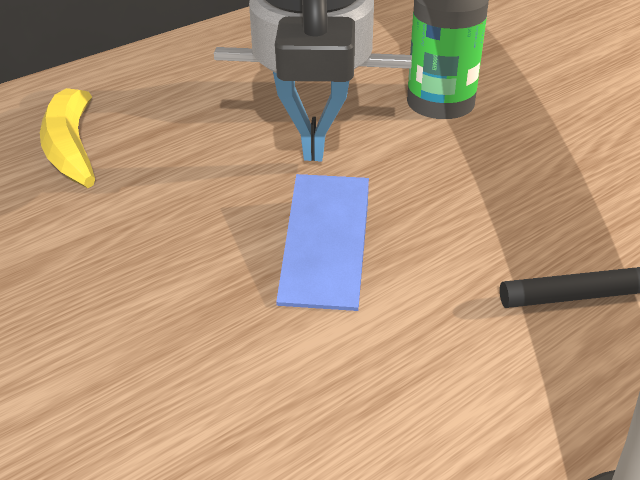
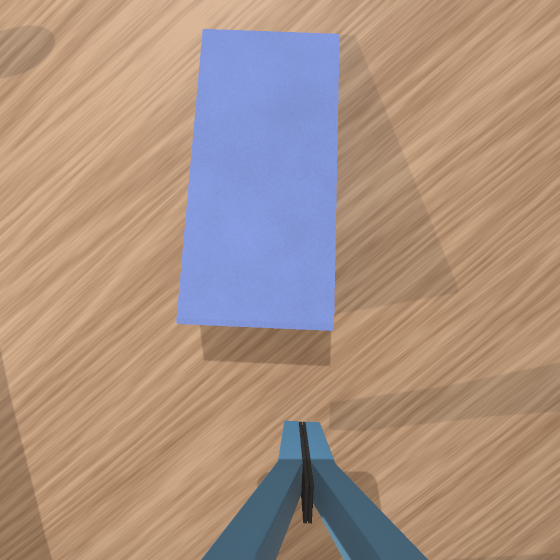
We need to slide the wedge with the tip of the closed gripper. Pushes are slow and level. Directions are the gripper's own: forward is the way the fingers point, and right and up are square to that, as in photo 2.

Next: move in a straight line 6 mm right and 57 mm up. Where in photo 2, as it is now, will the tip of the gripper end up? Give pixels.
(326, 287)

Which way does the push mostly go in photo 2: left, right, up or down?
up

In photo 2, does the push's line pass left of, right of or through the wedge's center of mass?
Right of it

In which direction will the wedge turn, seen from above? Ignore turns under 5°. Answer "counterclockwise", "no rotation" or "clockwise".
counterclockwise

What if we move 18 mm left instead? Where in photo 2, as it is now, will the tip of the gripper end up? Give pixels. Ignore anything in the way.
(253, 433)

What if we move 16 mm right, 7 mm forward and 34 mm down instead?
(336, 509)

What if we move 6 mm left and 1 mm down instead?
(284, 436)
